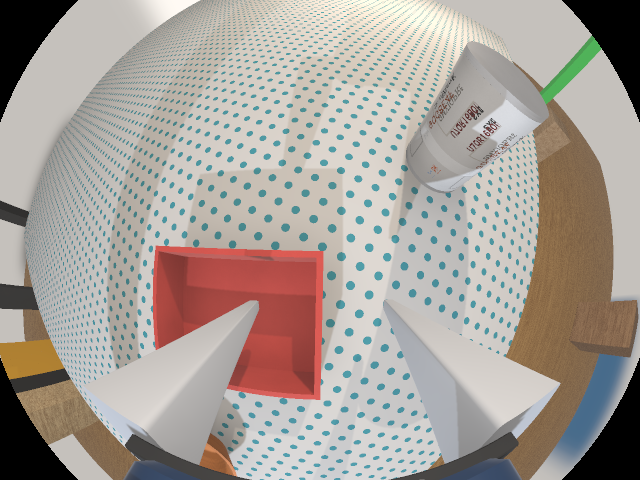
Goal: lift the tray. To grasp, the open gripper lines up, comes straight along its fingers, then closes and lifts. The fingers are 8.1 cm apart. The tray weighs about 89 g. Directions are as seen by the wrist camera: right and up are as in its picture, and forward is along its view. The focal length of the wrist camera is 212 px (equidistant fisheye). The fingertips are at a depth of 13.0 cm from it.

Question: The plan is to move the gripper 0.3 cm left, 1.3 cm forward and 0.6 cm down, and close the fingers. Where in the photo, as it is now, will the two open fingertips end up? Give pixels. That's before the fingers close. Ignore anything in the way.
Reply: [260, 306] and [373, 306]

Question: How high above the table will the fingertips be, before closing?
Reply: 1.5 cm

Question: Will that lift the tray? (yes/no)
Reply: yes
